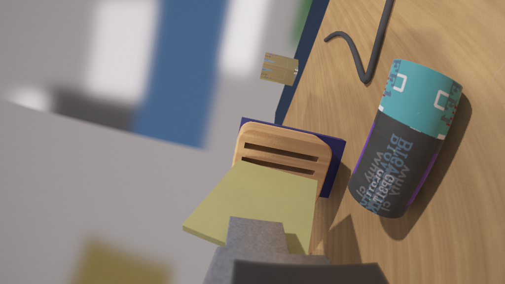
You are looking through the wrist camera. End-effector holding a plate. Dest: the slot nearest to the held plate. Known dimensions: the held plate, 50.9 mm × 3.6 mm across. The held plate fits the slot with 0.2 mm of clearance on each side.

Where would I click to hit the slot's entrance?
(278, 166)
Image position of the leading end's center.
(276, 172)
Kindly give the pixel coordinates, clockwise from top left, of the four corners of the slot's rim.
(242, 156), (315, 170), (313, 176), (240, 162)
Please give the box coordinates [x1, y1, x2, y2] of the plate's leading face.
[238, 159, 317, 185]
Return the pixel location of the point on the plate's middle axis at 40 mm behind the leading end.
(258, 211)
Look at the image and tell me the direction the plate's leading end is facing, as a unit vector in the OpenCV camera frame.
[0.30, -0.33, 0.89]
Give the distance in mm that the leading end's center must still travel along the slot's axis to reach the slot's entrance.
12.5 mm
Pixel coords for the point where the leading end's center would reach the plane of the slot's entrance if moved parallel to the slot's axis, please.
(275, 165)
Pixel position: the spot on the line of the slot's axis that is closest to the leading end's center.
(281, 173)
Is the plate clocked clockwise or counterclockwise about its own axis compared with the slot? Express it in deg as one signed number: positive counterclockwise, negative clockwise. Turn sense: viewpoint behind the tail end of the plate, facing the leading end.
3
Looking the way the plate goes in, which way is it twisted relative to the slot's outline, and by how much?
Counterclockwise, 3°
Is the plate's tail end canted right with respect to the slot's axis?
No
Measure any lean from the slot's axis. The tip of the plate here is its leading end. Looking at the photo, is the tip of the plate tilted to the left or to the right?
To the right.
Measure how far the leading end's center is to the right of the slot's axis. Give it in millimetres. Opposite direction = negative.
-2.3
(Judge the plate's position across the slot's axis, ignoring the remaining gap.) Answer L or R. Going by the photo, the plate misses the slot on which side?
L
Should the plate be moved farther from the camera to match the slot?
Yes
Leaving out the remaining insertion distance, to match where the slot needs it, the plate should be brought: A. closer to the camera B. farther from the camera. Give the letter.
B
